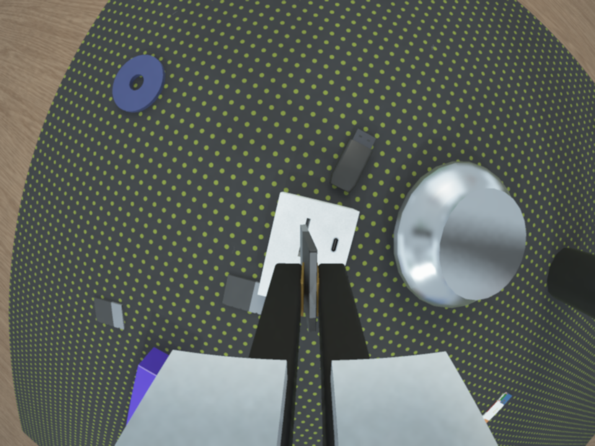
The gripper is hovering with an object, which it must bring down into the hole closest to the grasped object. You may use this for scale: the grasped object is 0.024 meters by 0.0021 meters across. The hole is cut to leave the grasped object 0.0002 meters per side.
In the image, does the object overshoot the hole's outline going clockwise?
No.
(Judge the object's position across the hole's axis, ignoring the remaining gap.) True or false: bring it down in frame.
True
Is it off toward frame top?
Yes
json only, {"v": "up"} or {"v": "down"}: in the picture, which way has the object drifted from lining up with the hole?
{"v": "up"}
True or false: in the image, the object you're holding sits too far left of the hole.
True
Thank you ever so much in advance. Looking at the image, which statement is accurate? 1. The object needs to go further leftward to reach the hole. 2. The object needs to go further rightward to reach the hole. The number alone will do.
2
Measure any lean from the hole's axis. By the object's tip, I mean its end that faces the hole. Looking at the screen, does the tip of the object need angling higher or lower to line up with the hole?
Lower
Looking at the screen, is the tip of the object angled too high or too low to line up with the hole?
Too high
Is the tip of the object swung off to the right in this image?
No.
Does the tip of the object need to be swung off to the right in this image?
Yes.
